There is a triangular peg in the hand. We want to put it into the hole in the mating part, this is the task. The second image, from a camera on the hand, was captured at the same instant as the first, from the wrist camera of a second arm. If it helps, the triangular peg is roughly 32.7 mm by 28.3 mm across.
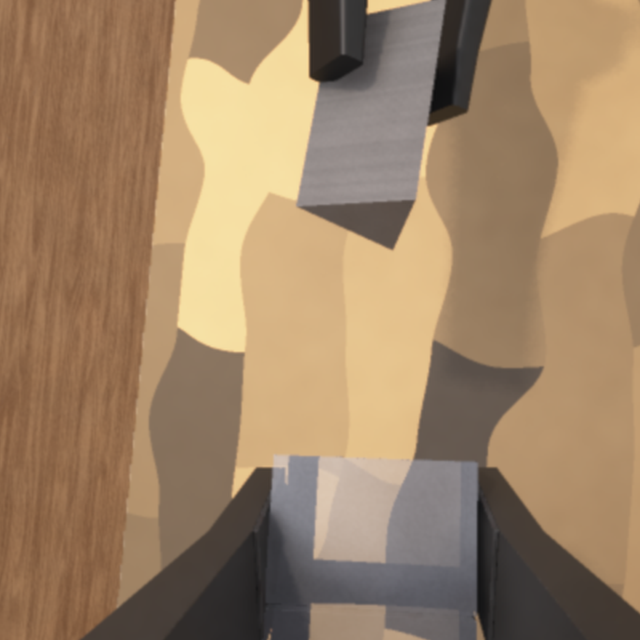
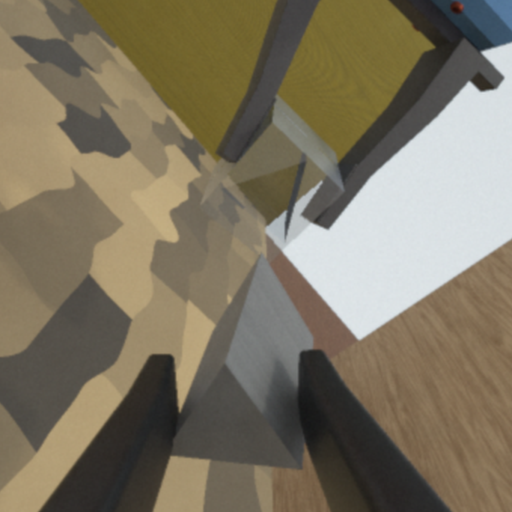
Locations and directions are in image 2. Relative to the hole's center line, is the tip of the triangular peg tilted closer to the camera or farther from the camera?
farther
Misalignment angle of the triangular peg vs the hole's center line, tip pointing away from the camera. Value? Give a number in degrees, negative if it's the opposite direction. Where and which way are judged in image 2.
4
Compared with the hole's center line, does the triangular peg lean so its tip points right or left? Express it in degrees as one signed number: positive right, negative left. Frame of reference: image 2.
5
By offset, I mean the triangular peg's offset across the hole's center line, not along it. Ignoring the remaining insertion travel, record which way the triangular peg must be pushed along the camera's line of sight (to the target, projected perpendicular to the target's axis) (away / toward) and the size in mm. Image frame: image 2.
Toward, 10.4 mm
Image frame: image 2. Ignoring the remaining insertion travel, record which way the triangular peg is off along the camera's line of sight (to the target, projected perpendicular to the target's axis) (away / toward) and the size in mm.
Away, 10.4 mm
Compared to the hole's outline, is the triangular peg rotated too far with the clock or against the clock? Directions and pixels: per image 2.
against
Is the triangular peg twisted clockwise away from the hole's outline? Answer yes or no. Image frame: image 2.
No
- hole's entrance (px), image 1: [382, 458]
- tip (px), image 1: [367, 221]
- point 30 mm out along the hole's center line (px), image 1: [387, 329]
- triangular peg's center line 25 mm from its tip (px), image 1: [382, 134]
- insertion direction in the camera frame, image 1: [-0.04, 0.98, -0.17]
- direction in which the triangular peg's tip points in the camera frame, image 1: [-0.15, 0.98, -0.16]
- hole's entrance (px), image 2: [270, 199]
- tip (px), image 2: [262, 308]
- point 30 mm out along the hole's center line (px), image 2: [267, 233]
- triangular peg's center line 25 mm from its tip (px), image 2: [249, 355]
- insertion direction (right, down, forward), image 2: [0.08, -0.62, 0.78]
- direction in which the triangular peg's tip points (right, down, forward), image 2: [0.17, -0.56, 0.81]
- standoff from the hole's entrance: 60.9 mm
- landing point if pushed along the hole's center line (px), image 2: [268, 224]
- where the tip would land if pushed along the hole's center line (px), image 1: [358, 457]
